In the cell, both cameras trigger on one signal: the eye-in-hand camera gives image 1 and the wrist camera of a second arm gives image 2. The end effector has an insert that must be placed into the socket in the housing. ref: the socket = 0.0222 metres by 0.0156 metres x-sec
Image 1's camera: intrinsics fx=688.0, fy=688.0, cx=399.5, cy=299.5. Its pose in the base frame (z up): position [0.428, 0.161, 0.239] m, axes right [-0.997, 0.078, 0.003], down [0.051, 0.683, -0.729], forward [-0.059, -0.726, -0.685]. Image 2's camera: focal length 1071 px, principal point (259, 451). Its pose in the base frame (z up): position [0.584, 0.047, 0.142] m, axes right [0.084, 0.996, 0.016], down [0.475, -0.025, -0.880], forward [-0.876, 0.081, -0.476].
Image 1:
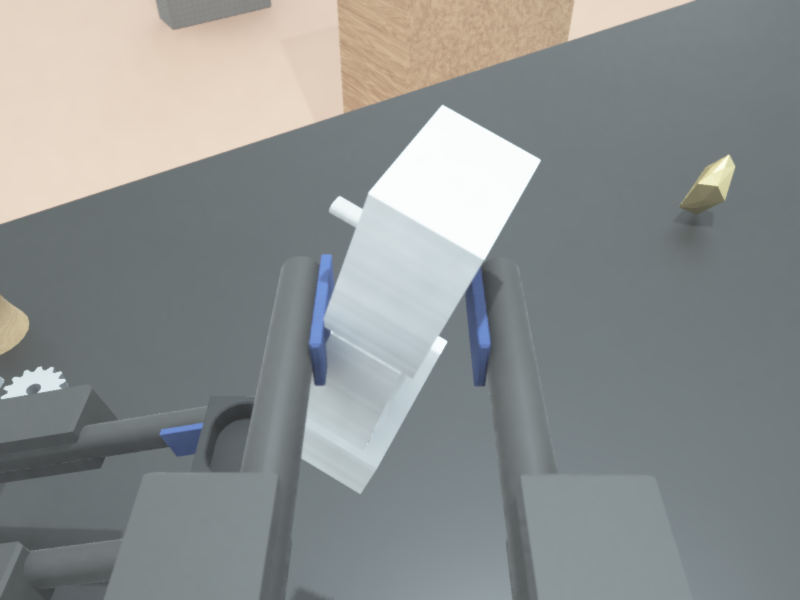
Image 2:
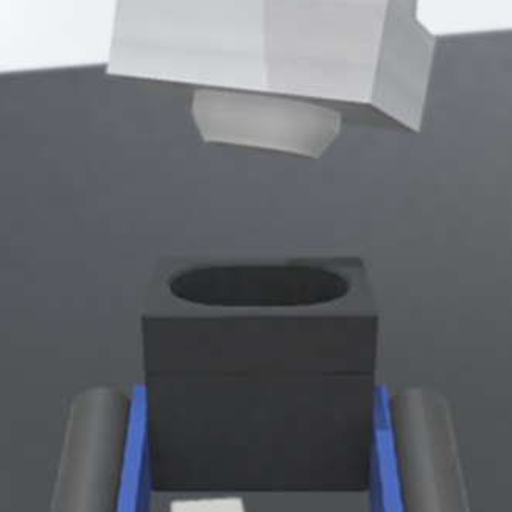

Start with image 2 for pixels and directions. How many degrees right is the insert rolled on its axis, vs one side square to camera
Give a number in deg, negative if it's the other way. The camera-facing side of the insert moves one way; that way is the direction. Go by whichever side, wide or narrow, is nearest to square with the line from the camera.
-23
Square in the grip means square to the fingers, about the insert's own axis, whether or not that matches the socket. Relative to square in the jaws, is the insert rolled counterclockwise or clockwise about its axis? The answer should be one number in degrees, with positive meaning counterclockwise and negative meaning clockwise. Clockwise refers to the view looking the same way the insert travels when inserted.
-26
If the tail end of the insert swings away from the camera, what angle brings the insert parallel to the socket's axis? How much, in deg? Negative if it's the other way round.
-17
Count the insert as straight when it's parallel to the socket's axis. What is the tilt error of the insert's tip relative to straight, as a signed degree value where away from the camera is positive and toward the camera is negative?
-17°
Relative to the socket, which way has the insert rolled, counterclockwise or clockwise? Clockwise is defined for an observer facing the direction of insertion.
Clockwise
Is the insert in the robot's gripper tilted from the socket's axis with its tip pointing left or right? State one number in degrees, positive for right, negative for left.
-9
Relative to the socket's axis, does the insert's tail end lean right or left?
Right
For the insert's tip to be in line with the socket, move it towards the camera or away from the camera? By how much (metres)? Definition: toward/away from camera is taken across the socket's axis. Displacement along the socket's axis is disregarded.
Towards, 0.0264 m
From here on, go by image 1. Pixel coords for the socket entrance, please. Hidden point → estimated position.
(240, 437)
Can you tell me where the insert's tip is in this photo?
(345, 412)
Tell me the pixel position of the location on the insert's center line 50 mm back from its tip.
(407, 284)
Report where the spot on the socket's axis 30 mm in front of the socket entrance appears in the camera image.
(219, 354)
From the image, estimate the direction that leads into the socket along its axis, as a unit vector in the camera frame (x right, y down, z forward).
[0.00, 0.74, 0.67]
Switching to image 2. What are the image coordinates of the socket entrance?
(259, 282)
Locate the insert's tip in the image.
(260, 150)
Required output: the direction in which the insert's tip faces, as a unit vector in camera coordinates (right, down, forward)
[-0.16, 0.97, 0.20]
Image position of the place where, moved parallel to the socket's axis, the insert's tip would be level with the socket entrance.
(260, 221)
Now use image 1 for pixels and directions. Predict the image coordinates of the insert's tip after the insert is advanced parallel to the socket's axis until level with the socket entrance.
(347, 438)
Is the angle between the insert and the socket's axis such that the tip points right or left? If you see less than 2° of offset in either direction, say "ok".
Left
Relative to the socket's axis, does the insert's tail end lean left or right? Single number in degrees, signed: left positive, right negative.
-14
